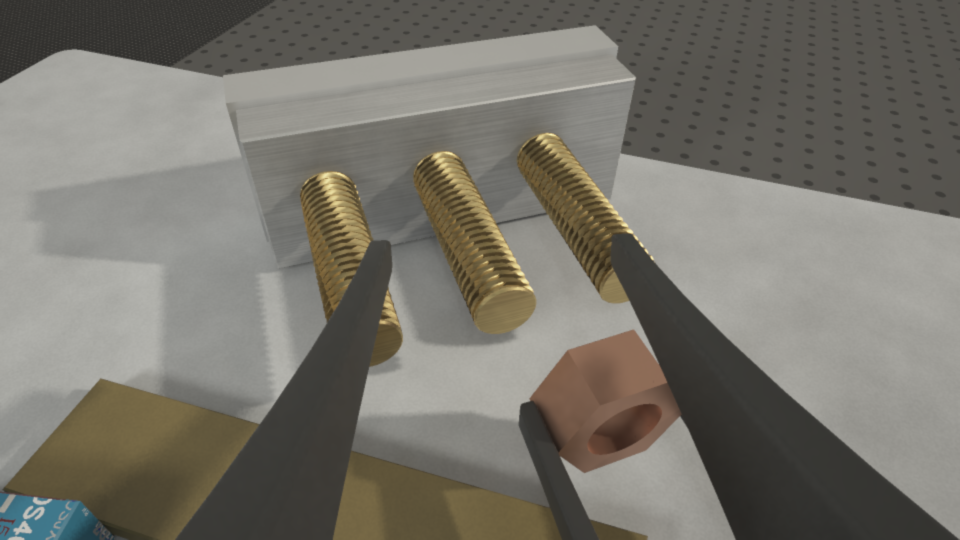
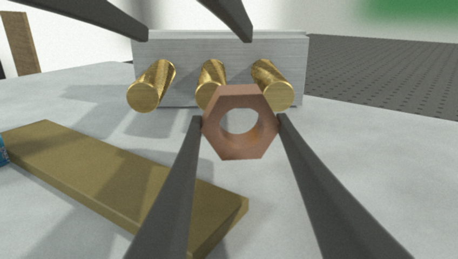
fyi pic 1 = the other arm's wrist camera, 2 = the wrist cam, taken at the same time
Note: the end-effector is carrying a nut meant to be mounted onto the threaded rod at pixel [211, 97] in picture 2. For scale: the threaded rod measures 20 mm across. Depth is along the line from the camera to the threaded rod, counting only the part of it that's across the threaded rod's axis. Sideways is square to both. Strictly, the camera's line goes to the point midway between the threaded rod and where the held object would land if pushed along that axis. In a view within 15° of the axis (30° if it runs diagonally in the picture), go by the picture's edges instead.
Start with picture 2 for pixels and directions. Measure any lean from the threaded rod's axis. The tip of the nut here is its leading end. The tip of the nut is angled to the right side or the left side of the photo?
It is angled to the left side.

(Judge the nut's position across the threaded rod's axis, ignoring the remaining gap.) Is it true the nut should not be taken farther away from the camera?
Yes

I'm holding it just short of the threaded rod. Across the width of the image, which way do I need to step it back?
To the left.

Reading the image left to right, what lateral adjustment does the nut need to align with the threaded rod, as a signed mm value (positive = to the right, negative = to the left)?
-14 mm
